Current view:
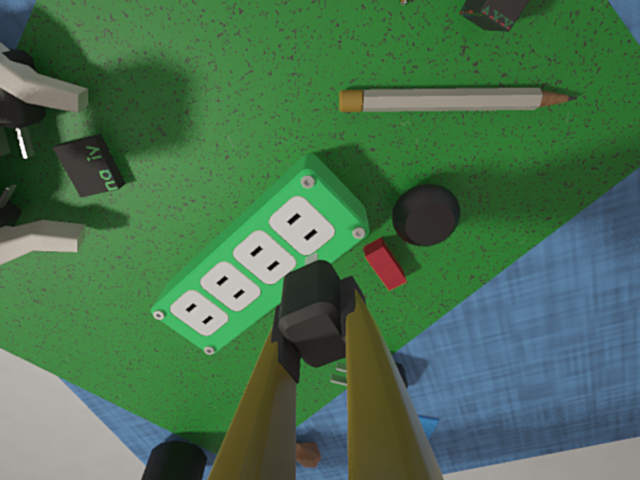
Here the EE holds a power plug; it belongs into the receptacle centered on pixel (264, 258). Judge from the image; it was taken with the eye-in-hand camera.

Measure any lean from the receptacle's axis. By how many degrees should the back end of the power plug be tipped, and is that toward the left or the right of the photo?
2°, toward the left.
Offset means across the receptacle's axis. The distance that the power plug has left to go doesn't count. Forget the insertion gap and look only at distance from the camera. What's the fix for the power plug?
Move it away from the camera.
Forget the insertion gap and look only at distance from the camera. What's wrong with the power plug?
Too close to the camera.
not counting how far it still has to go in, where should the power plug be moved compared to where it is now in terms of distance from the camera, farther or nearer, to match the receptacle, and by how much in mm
farther, 15.6 mm
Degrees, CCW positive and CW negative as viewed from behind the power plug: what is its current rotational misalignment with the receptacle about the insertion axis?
-16°
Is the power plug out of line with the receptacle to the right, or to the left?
right
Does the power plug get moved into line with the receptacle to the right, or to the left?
left
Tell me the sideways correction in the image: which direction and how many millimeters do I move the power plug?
Left, 27.7 mm
